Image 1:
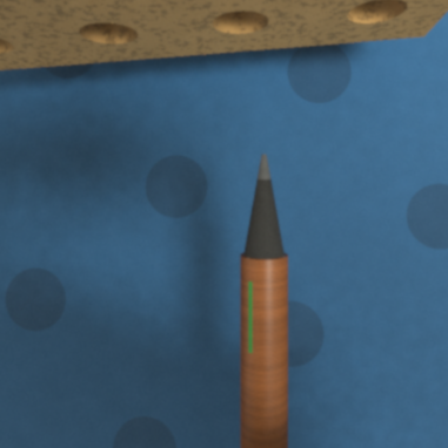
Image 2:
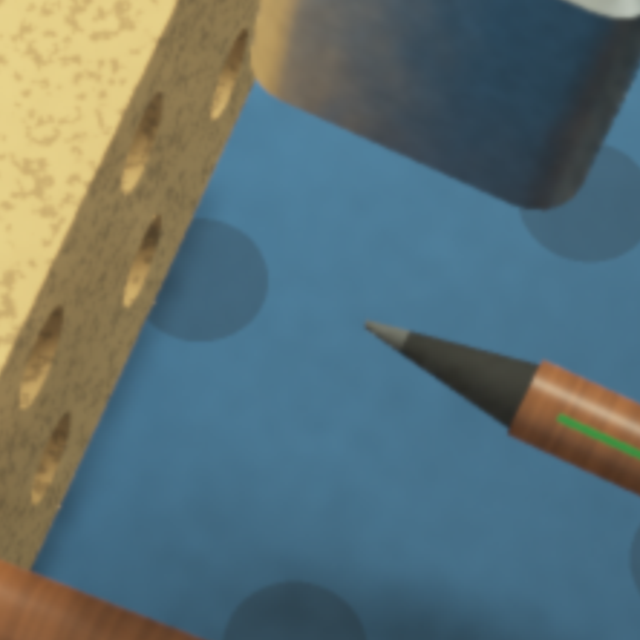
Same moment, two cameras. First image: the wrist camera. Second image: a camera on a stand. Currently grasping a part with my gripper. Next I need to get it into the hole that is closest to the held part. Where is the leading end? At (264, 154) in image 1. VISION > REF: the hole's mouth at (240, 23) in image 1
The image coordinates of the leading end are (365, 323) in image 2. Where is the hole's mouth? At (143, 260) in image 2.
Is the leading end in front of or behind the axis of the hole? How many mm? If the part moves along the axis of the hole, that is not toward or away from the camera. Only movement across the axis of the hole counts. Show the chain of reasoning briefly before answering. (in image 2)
Image 2: leading end at (365, 323), hole at (143, 260)
Image 1: leading end at (264, 154), hole at (240, 23)
Let g be the gap along the axis, d the offset away from image 2's camera, and s the offset downward in image 2
s ≈ -1.6 mm
In image 2 it looks 21.2 mm out along the axis: 0.98 g + 0.18 d = 21.2
In image 1 it looks 2.5 mm across the axis (right is positive): 0.5 d - 0.87 s = 2.5
Solving: g = 21.2 mm, d = 2.2 mm
Final answer: 2.2 mm behind
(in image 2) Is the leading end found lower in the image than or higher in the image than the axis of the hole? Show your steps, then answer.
Leading end at (365, 323), hole at (143, 260)
Gap along the axis ≈ 21.2 mm
Pushed straight in, it lands at (152, 245)
Its miss has a component of 17.5 px toward the top of the picture
Scale that way ≈ 10.85 px/mm
Offset = 17.5 / 10.85 = 1.6 mm
Final answer: higher
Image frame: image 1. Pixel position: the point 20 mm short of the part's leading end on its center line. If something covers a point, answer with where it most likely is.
(264, 279)
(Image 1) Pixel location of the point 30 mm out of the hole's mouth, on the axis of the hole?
(251, 211)
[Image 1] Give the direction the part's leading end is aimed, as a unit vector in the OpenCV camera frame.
[0.00, -1.00, 0.00]
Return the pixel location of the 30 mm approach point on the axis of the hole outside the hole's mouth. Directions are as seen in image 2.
(448, 373)
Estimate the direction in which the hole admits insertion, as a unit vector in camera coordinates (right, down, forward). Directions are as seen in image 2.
[-0.92, -0.36, 0.14]
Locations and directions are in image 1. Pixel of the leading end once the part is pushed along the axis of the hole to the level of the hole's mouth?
(256, 24)
